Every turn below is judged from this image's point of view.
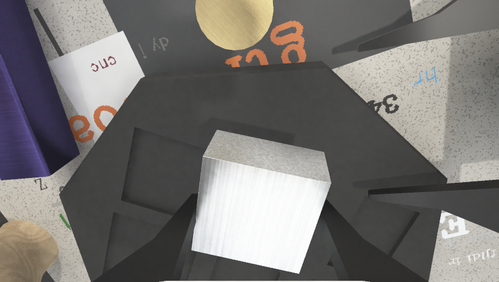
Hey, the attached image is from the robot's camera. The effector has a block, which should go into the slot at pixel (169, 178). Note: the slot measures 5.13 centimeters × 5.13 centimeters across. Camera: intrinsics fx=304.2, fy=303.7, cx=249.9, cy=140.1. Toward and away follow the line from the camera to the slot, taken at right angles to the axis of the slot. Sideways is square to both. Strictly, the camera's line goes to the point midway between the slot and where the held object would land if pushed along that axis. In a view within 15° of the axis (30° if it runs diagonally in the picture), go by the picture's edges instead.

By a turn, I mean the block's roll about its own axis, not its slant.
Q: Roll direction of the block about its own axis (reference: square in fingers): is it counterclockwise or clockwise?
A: Clockwise
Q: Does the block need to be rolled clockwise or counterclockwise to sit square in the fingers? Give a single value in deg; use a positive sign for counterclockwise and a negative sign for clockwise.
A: 10.1
